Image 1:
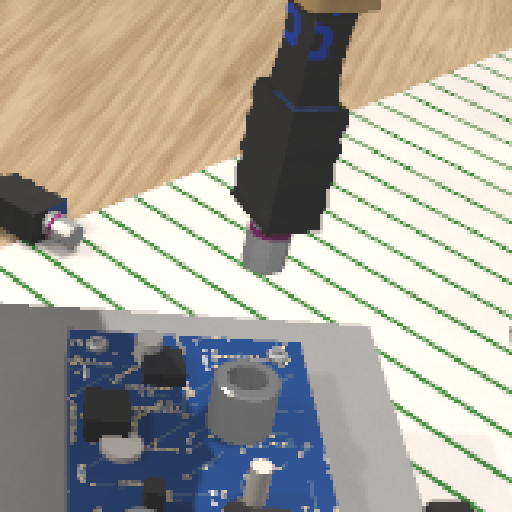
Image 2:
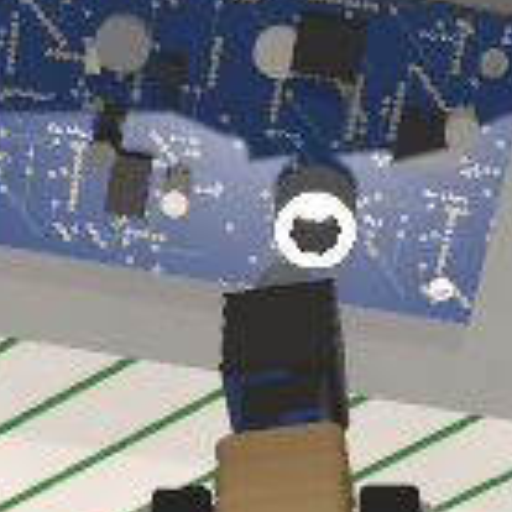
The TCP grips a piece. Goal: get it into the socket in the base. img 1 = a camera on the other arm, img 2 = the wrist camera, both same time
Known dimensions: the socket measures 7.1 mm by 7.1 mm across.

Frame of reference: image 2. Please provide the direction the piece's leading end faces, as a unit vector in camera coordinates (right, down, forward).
[-0.01, -0.46, 0.89]
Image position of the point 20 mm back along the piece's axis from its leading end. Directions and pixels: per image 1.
[288, 153]
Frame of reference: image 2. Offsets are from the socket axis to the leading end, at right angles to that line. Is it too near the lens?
Yes
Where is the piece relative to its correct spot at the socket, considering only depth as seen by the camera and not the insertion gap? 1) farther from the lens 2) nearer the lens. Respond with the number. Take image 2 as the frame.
2
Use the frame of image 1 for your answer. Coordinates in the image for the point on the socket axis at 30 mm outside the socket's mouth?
[277, 234]
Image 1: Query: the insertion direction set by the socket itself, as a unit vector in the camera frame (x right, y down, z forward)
[-0.06, 0.78, 0.62]
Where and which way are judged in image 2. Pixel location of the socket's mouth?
[315, 231]
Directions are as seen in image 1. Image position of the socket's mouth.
[248, 378]
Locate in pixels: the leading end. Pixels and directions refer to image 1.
[262, 264]
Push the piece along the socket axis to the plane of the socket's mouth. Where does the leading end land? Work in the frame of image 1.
[236, 392]
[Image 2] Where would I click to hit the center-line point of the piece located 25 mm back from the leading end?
[285, 382]
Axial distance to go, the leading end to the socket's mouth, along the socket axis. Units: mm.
27.0 mm
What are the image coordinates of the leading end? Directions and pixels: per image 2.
[284, 286]
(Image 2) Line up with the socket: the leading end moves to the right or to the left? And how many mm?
4.0 mm right
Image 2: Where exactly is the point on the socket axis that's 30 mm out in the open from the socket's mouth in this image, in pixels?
[314, 319]
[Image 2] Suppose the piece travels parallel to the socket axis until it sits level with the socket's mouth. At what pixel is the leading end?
[287, 209]
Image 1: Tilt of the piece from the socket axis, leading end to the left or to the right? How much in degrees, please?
1.5° left
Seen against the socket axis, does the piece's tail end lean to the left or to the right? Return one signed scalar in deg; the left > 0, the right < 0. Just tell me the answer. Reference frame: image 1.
-1.5
